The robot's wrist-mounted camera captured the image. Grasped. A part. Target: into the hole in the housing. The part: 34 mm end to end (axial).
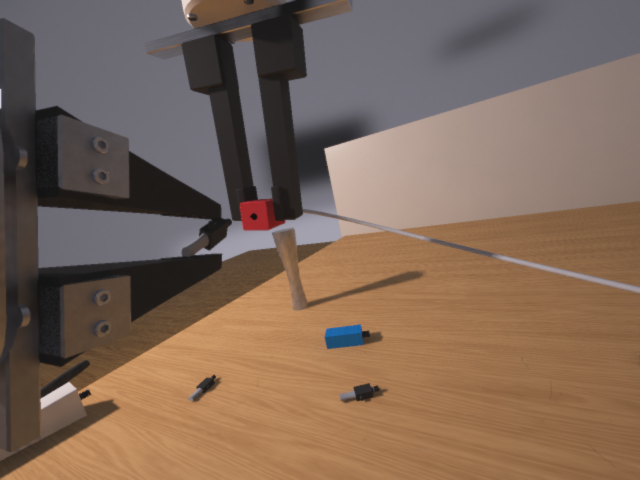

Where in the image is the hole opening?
(254, 216)
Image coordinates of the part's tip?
(229, 221)
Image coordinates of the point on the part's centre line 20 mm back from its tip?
(206, 238)
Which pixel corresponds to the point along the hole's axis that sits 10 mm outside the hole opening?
(245, 219)
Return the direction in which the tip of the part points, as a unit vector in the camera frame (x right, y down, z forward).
[0.28, -0.48, 0.83]
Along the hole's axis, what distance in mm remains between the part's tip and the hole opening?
24 mm
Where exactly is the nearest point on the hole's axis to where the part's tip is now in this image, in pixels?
(231, 223)
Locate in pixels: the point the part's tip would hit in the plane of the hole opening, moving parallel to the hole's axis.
(251, 215)
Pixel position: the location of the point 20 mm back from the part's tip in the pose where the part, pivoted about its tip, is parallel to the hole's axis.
(203, 228)
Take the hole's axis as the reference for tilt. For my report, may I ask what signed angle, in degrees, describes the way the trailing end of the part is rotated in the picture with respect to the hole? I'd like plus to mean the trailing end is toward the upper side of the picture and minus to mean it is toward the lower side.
-14°
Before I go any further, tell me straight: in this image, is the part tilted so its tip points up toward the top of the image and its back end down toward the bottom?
Yes
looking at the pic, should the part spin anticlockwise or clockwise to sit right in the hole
anticlockwise
